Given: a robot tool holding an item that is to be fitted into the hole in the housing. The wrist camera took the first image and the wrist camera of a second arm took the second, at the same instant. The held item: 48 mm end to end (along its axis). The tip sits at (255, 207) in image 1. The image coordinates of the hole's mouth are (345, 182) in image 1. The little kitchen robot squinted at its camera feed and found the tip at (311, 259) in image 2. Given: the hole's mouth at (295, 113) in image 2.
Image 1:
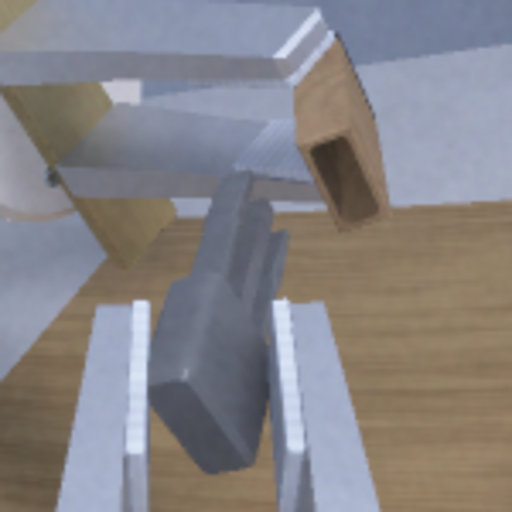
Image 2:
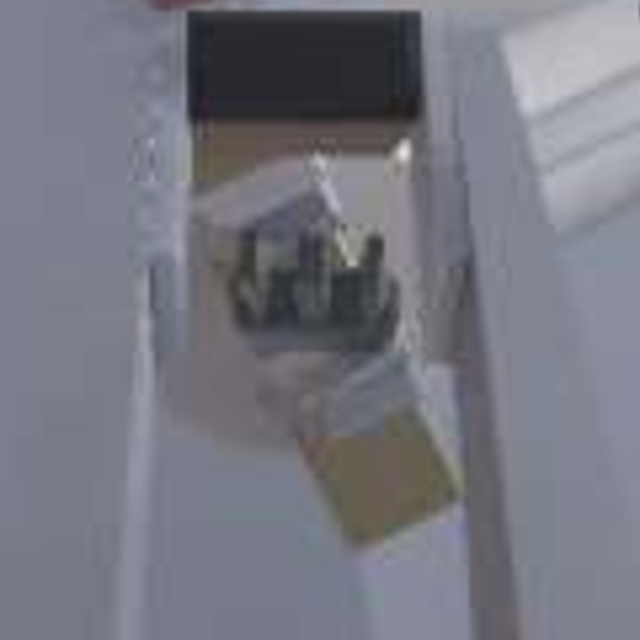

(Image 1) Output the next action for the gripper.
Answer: Swing the item's back end 8 degrees to the right, pivoting on its tip. Roll it 3 degrees clockwise, as seen from its back end. Shift the item 14.8 mm to the right and 3.5 mm toward the viewer. Then push it straight in.
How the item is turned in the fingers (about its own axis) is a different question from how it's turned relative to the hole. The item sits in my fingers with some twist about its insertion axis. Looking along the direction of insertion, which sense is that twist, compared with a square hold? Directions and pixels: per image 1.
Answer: Counterclockwise
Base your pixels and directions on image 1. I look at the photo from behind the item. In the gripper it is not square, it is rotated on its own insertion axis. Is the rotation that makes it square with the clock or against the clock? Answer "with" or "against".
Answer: with
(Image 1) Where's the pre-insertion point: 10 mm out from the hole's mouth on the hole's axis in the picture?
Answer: (349, 220)
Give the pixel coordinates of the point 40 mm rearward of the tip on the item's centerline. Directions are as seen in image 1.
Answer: (207, 387)
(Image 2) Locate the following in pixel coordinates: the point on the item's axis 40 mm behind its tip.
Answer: (317, 313)
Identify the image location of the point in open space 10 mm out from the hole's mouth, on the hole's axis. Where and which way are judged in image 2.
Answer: (293, 125)
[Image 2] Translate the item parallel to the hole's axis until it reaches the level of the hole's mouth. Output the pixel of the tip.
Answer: (311, 259)
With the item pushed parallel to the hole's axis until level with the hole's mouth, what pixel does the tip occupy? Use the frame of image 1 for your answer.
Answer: (255, 203)
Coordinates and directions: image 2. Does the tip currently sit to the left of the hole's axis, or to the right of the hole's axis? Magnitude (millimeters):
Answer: Right, 1.6 mm
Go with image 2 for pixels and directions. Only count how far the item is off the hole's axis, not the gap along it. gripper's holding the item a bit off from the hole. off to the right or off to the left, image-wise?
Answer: to the right
